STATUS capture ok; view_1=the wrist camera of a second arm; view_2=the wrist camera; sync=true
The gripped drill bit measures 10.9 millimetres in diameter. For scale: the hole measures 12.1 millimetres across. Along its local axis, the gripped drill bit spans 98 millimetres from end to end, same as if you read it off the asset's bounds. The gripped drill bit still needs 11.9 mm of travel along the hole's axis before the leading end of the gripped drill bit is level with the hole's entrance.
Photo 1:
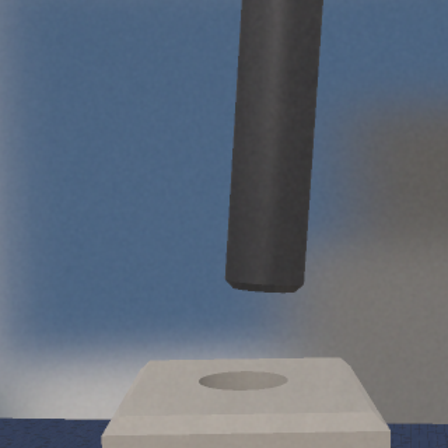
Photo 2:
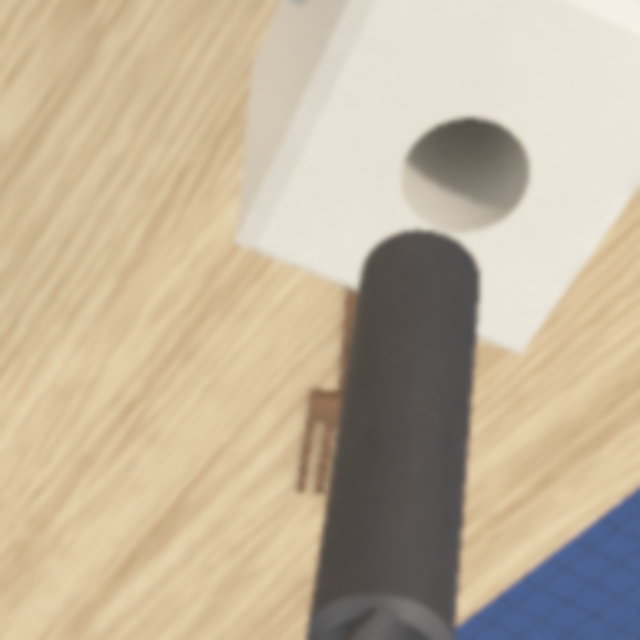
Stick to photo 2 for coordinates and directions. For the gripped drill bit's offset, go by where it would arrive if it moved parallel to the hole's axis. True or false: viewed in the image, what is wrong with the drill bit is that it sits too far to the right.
False
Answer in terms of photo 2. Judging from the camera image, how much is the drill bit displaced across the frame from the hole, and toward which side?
4.3 mm toward the left
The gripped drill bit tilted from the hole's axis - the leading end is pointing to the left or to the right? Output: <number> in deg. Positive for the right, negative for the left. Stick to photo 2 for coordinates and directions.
+5
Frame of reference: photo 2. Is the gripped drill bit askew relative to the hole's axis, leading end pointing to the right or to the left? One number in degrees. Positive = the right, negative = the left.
+5
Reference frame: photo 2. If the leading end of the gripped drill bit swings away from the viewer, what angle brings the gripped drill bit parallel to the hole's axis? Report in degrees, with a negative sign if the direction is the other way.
-1
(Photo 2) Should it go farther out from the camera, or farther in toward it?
Farther in toward the camera, 1.5 mm.
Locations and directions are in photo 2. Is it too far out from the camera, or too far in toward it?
Too far out from the camera, 1.5 mm.
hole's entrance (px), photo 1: (243,380)
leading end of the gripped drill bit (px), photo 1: (263,289)
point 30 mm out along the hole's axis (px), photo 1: (240,154)
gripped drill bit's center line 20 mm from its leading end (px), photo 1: (273,142)
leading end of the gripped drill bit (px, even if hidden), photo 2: (421,274)
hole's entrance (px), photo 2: (465,176)
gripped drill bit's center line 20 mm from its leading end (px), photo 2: (404,427)
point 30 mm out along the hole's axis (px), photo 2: (475,396)
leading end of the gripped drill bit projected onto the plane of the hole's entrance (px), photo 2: (419,194)
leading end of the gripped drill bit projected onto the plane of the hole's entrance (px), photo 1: (264,374)
